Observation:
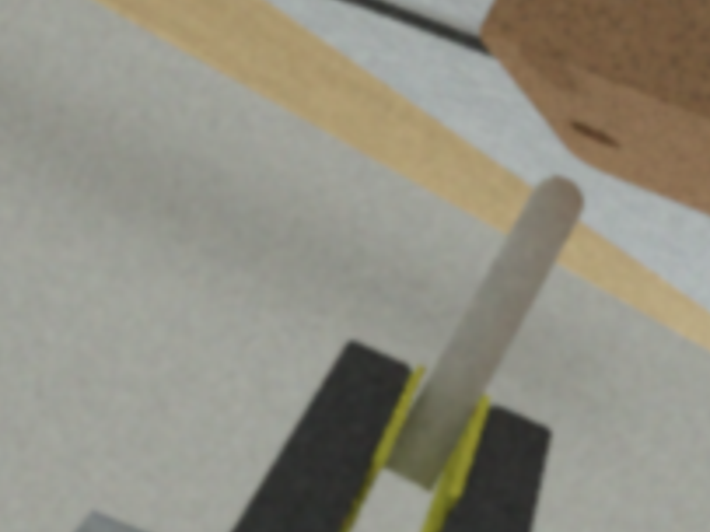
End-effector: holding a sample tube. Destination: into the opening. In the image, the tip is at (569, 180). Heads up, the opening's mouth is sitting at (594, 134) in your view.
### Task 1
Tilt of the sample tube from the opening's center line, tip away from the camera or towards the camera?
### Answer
Away

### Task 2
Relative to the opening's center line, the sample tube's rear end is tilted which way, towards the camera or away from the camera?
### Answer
Towards

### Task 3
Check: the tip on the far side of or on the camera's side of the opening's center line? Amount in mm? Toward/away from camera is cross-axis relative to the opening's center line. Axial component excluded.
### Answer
Unclear from this view: somewhere between 7.0 mm to the camera's side and 5.0 mm to the far side. A closer look or another angle would help.

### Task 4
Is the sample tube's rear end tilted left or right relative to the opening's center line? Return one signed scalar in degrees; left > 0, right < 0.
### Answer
4

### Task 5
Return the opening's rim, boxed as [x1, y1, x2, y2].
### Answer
[568, 121, 621, 148]

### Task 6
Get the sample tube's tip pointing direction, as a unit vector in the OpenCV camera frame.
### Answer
[0.43, -0.85, 0.29]

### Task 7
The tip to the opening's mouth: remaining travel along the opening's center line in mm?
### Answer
8.6 mm

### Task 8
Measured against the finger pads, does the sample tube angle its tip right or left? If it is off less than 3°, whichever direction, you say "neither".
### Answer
Right

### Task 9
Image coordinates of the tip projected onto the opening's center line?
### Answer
(571, 185)

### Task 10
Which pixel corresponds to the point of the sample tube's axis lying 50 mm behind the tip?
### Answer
(405, 477)

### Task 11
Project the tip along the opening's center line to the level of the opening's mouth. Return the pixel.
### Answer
(592, 130)
